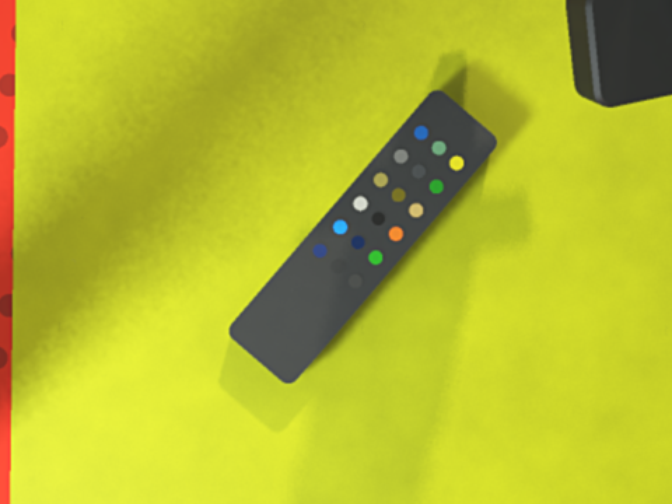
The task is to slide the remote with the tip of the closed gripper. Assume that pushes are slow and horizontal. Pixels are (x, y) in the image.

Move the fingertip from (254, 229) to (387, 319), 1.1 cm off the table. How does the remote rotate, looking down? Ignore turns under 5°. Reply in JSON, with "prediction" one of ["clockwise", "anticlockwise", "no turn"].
{"prediction": "anticlockwise"}
